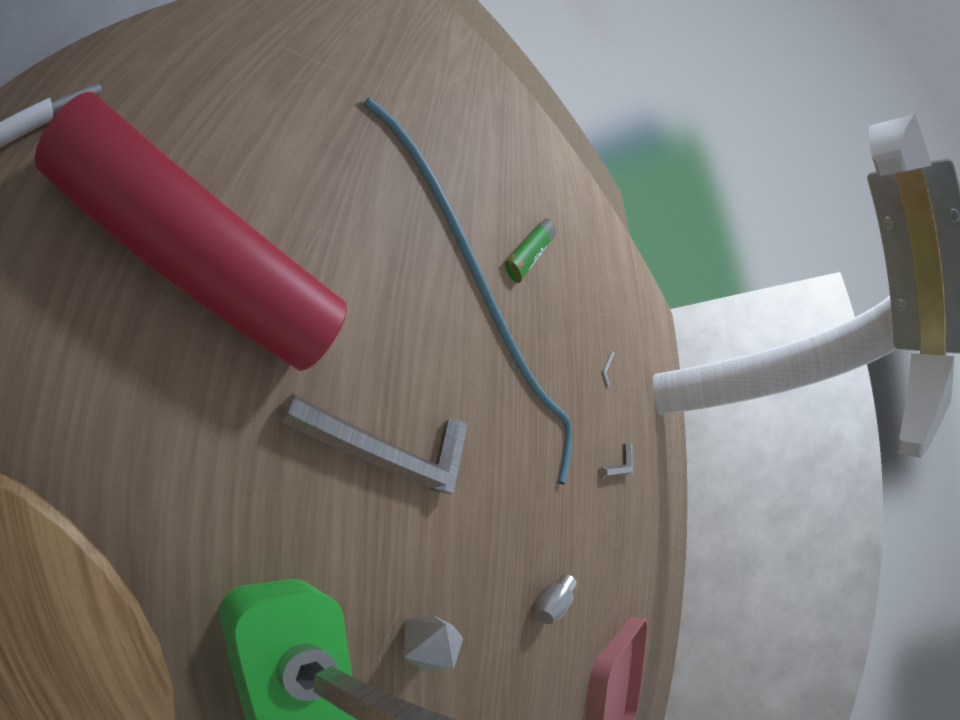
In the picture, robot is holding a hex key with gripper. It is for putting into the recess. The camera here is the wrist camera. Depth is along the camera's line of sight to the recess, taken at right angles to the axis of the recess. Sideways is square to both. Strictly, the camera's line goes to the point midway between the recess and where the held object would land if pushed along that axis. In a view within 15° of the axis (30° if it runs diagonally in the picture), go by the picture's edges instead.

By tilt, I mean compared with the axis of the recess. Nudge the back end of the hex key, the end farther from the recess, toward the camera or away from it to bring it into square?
Away from it
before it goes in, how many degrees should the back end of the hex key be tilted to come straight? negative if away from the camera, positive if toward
-8°
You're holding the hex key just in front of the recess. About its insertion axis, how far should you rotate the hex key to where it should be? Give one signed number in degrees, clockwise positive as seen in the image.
+9°
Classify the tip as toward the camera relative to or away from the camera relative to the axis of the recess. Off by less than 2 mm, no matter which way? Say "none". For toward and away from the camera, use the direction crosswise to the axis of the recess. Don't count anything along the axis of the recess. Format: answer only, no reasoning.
toward
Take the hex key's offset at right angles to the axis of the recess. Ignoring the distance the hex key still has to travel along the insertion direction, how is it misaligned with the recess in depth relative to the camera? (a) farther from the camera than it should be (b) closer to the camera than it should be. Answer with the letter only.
b
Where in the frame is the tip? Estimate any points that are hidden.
(328, 682)
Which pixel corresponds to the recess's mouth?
(311, 675)
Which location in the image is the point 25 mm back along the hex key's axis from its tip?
(394, 718)
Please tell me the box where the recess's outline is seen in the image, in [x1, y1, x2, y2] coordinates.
[295, 661, 326, 689]
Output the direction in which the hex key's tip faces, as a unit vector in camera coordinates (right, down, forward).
[-0.77, 0.32, 0.55]
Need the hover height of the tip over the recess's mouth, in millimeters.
15.0 mm
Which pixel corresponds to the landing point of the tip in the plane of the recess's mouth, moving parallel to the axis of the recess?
(299, 657)
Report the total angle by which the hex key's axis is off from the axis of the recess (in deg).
9 deg
